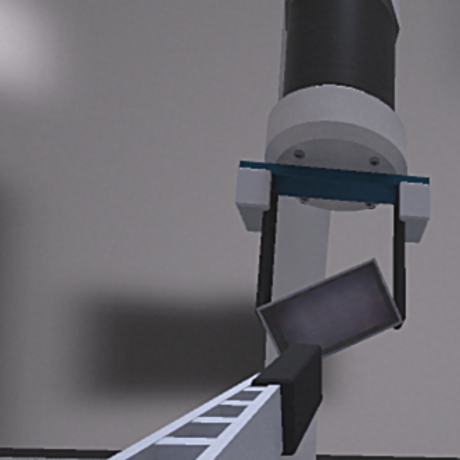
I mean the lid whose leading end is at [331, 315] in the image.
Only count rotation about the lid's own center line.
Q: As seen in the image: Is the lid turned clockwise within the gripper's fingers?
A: No

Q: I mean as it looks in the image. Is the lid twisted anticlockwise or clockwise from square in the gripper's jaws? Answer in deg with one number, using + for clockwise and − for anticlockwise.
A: -26.4

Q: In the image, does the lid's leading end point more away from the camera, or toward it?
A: Toward

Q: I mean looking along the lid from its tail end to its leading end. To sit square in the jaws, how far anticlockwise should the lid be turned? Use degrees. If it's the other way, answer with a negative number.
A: 26.4
